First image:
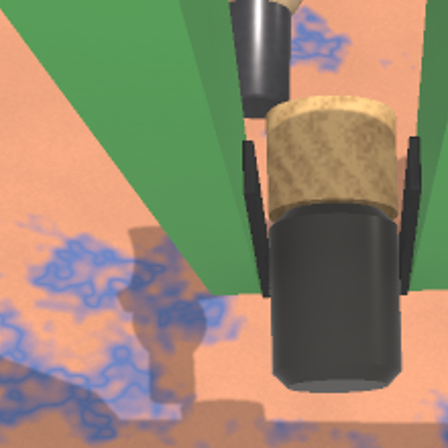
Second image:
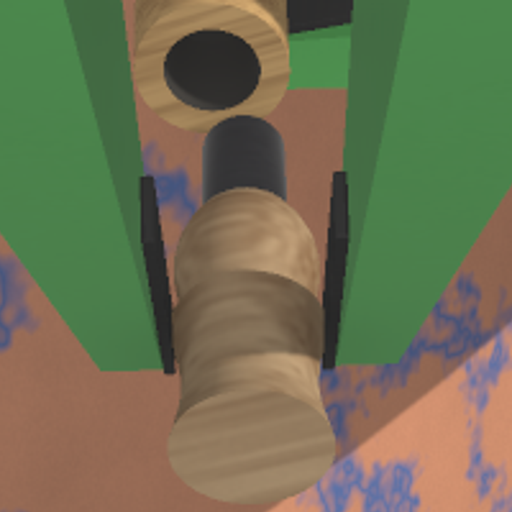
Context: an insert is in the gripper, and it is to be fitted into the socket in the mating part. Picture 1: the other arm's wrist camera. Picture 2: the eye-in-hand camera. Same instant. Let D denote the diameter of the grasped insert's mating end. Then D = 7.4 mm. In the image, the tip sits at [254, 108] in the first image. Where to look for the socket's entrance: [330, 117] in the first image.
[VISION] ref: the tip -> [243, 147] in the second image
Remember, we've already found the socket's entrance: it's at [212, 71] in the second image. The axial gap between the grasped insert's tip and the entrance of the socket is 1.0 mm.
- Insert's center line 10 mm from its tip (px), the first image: [255, 11]
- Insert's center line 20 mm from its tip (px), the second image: [247, 303]
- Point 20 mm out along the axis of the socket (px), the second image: [214, 235]
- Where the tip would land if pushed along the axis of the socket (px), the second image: [243, 140]
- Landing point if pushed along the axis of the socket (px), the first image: [254, 118]
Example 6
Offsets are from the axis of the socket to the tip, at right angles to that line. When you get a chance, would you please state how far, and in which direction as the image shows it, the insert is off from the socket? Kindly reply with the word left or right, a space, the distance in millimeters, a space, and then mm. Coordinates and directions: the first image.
left 7.9 mm
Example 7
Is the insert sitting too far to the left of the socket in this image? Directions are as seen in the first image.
Yes
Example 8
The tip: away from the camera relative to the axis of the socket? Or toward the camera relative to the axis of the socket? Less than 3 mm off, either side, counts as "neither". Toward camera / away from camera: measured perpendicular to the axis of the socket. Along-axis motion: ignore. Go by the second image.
Away
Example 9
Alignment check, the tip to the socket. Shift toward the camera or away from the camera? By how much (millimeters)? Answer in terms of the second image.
7.5 mm toward
